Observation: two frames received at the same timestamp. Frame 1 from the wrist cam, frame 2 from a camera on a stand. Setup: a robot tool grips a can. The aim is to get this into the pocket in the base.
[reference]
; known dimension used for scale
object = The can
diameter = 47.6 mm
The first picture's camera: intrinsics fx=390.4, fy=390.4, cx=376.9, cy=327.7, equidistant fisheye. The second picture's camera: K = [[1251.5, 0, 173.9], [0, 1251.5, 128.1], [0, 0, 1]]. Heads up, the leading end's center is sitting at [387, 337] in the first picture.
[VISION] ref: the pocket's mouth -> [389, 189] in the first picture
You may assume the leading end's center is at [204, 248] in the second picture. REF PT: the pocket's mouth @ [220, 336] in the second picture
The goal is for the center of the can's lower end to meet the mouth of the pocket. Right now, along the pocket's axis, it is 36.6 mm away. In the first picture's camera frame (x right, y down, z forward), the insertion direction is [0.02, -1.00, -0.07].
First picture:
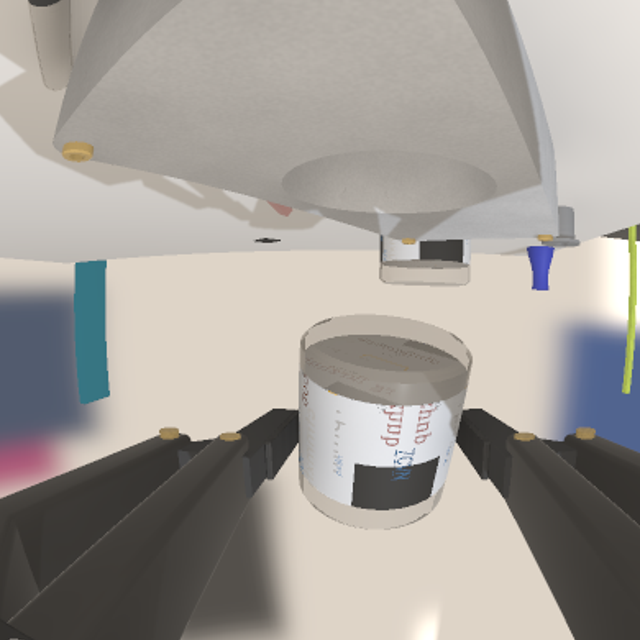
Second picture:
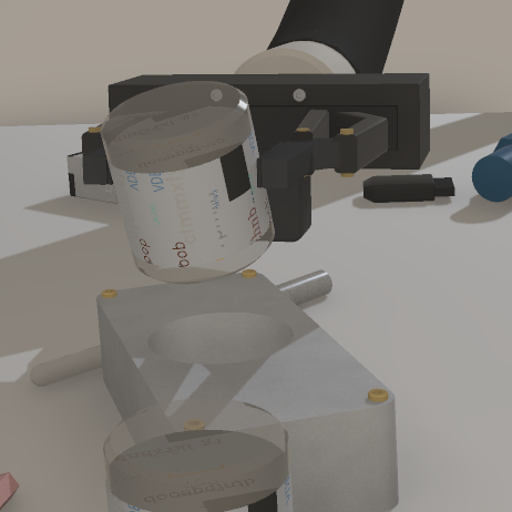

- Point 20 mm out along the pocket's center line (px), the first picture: [387, 272]
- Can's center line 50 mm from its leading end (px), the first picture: [371, 479]
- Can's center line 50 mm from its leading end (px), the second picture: [173, 111]
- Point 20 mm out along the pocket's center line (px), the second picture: [216, 281]
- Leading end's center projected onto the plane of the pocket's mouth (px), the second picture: [211, 353]
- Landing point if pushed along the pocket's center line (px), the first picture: [390, 205]
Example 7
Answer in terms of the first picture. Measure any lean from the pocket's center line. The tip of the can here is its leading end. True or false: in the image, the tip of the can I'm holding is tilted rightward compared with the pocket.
True
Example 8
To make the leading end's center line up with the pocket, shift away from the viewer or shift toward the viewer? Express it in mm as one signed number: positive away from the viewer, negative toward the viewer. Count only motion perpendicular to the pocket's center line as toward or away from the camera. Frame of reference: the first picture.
-15.5
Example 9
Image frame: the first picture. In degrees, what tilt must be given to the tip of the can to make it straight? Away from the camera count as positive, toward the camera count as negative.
+14°
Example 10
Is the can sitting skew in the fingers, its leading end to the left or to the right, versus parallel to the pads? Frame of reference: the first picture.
Right
